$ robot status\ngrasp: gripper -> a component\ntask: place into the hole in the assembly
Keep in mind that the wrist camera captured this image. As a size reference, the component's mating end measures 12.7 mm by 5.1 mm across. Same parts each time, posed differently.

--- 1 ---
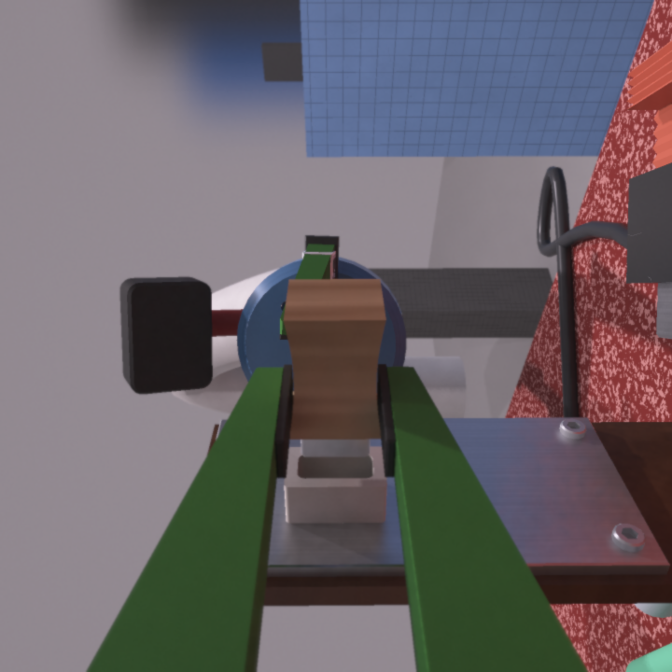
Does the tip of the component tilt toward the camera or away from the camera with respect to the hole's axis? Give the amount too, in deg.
0°
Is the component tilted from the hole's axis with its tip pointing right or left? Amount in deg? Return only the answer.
0°
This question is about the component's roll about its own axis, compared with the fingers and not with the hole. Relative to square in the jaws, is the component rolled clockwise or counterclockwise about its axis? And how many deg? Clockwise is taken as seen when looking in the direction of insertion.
0°
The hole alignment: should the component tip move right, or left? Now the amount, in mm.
0.0 mm
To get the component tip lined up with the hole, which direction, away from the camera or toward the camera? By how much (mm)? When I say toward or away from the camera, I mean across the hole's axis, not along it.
0.0 mm
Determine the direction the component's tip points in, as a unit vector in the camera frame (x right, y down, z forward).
[0.00, 0.86, 0.50]

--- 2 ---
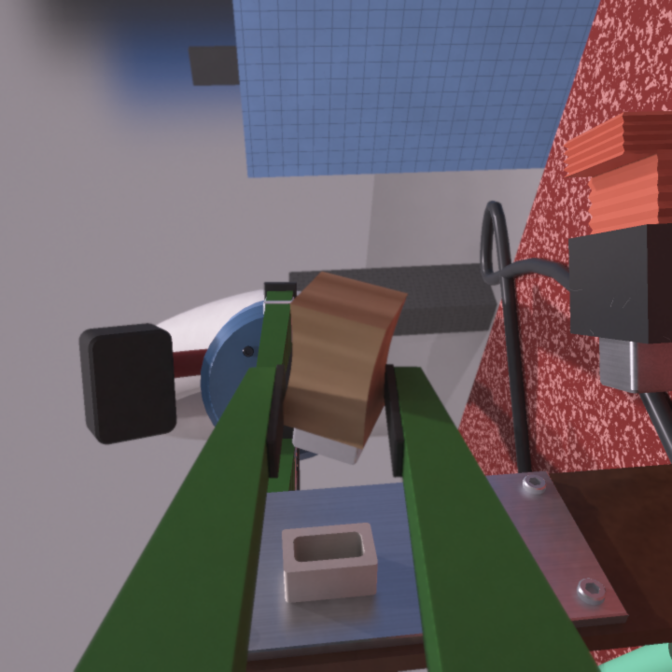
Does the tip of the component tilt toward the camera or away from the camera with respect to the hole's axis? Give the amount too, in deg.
toward, 1°
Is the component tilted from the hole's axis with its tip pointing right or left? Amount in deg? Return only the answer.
left, 8°
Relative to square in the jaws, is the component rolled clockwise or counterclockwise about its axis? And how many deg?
clockwise, 19°
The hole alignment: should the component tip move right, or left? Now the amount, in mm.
0.0 mm
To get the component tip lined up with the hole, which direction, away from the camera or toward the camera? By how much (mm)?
0.0 mm
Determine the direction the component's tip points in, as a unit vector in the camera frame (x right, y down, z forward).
[-0.13, 0.86, 0.48]

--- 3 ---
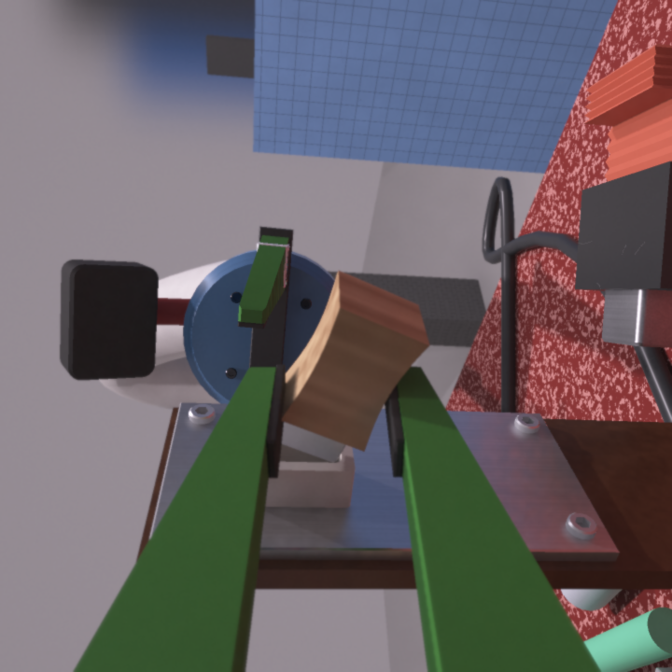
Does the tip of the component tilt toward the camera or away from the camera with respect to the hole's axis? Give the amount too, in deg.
toward, 2°
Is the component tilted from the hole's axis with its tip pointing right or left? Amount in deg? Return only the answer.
left, 20°
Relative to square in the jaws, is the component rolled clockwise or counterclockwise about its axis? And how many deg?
0°
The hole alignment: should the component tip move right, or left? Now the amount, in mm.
left, 0.2 mm
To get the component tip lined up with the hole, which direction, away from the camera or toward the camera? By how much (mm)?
away, 1.8 mm
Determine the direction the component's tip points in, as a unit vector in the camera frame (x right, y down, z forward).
[-0.43, 0.80, 0.43]
